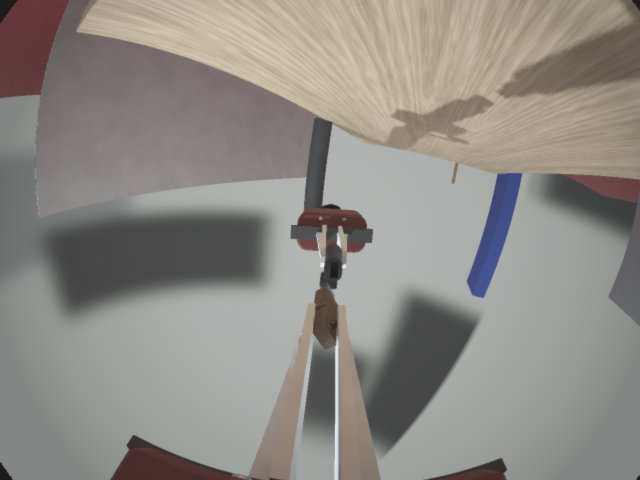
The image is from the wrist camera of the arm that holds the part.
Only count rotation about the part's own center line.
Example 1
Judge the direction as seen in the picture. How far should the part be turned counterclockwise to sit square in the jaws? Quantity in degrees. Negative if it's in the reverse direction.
-31
